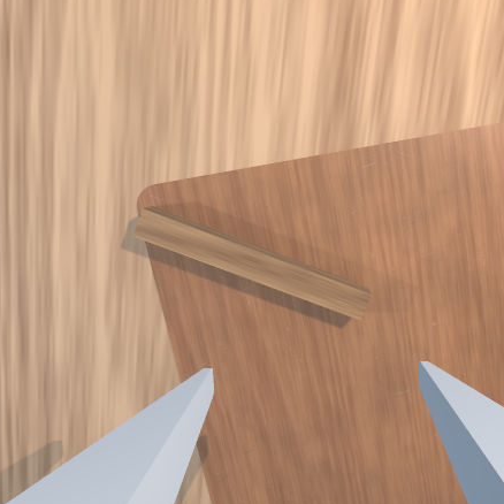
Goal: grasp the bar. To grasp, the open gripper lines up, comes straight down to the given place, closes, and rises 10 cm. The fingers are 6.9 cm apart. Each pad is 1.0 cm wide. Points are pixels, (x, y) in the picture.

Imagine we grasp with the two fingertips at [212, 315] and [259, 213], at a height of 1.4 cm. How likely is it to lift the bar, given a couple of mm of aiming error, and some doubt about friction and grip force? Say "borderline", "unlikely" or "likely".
borderline
